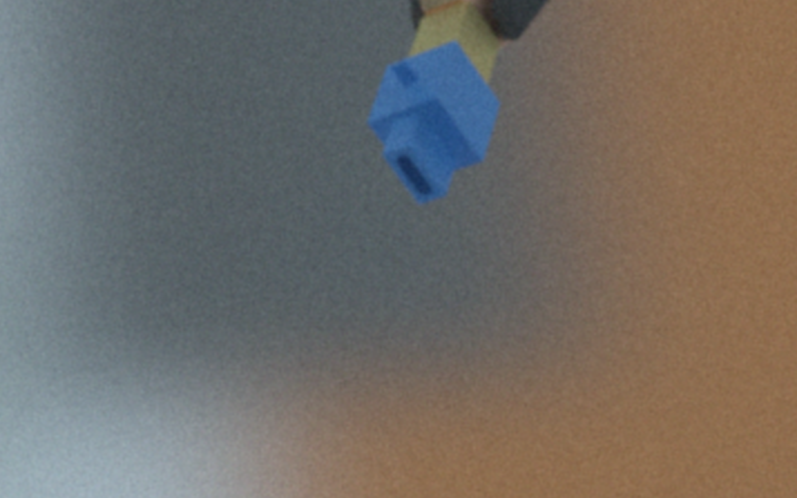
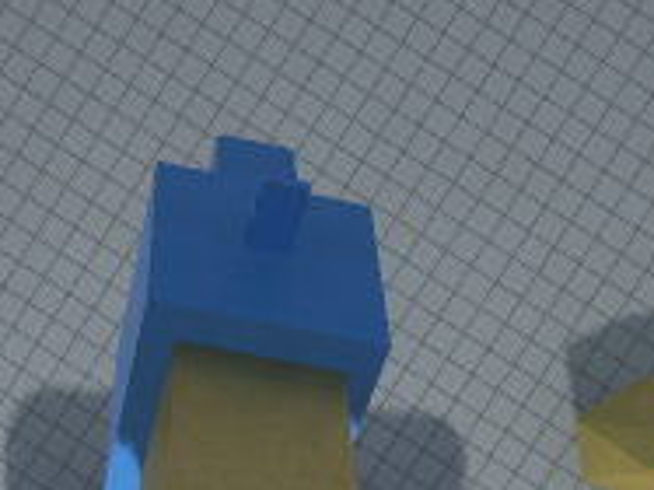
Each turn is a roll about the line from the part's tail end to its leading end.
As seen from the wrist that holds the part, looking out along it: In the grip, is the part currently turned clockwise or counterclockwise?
clockwise
